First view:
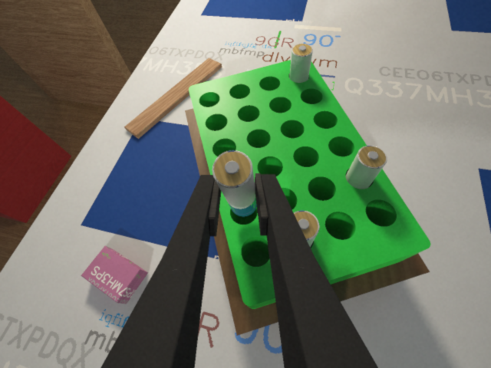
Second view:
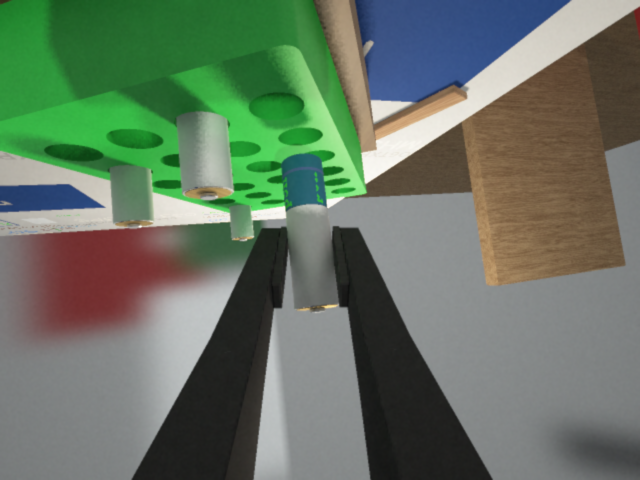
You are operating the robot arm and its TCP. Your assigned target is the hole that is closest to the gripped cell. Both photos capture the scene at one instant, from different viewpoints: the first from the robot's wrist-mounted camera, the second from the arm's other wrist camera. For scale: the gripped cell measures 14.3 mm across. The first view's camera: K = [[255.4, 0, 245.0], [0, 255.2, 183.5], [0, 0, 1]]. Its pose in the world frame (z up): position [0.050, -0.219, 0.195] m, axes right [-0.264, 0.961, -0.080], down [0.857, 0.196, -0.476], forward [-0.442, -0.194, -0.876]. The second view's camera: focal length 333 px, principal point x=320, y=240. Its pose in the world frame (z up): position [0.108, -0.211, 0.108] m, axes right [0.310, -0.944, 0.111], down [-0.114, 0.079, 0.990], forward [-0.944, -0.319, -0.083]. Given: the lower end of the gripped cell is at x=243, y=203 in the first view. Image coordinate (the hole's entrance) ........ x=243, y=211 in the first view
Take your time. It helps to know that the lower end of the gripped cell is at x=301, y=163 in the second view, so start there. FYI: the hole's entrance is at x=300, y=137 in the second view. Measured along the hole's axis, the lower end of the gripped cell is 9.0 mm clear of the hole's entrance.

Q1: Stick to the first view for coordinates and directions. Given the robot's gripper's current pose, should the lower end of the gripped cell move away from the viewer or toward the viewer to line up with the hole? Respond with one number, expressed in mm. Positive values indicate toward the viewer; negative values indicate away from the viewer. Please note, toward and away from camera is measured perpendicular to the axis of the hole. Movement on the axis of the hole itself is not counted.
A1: 1
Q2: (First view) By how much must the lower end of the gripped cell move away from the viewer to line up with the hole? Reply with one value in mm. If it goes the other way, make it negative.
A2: -1
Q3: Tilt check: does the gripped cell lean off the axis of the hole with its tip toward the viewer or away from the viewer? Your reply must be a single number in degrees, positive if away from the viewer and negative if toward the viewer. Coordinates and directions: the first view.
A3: 10
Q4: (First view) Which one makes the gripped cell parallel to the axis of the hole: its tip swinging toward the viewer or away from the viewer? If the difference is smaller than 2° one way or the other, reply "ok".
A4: toward
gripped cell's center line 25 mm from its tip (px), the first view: x=239, y=189
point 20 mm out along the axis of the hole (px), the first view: x=240, y=196
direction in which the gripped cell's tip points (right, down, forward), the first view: [0.07, 0.32, 0.95]
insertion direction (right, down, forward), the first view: [0.08, 0.48, 0.88]
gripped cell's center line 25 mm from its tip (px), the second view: x=308, y=231
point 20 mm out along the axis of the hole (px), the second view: x=306, y=193
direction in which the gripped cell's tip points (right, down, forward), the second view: [-0.11, -0.96, 0.25]
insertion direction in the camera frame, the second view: [-0.11, -0.99, 0.08]
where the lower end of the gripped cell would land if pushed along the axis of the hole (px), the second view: x=298, y=138
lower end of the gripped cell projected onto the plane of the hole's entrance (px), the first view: x=245, y=209
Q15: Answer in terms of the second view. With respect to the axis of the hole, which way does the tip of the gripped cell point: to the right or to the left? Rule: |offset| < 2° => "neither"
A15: neither
